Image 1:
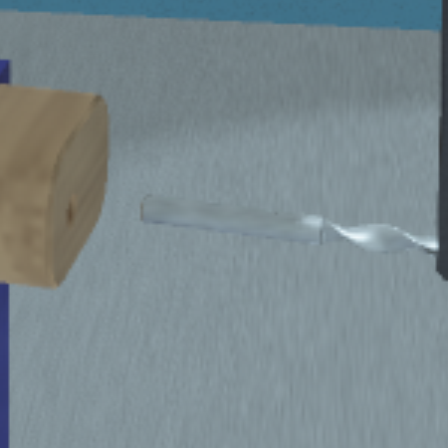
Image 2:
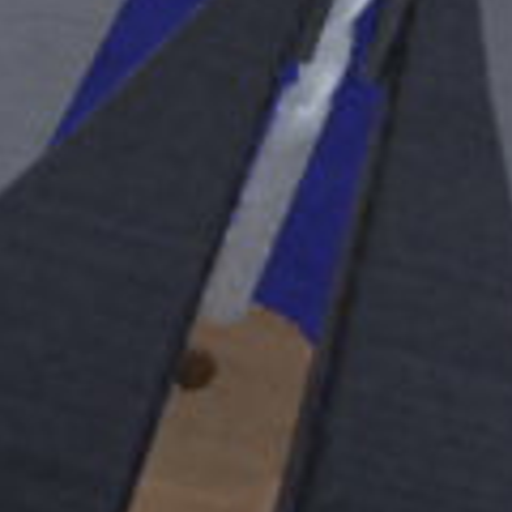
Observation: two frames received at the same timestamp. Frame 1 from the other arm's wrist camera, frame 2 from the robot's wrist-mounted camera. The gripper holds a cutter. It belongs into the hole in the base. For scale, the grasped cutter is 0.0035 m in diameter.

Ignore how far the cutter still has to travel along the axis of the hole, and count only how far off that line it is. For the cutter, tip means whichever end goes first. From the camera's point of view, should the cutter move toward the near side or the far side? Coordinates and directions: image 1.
Toward the far side.
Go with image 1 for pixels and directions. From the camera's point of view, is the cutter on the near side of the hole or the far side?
The near side.
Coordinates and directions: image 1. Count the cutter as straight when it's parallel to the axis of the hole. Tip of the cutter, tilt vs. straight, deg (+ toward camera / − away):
-2°
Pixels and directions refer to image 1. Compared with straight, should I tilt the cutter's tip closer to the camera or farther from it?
Closer to the camera.
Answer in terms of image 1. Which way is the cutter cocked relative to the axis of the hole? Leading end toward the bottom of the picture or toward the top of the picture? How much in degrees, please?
1° up
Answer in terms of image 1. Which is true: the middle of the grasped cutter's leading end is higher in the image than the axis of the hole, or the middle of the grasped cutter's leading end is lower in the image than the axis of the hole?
higher
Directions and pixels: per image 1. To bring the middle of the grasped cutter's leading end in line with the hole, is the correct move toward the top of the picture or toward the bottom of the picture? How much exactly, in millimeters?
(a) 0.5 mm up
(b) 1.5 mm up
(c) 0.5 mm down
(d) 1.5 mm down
d
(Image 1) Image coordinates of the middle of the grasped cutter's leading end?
x=142, y=207
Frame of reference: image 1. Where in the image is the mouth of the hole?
x=71, y=211
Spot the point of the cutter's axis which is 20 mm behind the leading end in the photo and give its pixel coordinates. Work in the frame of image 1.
x=304, y=228
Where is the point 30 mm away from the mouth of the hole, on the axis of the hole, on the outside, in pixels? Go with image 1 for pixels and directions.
x=312, y=240
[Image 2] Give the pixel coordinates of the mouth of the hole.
x=191, y=367
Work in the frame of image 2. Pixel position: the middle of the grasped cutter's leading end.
x=221, y=309
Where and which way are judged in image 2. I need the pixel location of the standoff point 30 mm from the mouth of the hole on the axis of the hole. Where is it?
x=288, y=88
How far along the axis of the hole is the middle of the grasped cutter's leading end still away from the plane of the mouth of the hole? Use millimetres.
9.1 mm
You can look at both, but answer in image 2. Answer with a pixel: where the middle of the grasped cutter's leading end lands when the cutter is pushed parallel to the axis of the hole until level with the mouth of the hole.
x=193, y=388
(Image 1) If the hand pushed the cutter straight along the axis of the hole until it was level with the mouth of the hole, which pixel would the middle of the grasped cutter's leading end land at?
x=70, y=199
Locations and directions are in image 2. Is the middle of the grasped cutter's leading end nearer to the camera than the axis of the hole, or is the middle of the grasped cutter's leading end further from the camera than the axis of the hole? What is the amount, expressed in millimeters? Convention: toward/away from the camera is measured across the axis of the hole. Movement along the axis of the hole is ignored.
1.9 mm nearer
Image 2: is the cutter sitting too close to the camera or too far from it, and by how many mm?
too close to the camera, 1.9 mm
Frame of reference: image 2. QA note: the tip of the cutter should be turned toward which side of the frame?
Right
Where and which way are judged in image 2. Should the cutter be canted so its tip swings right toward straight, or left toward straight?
Right
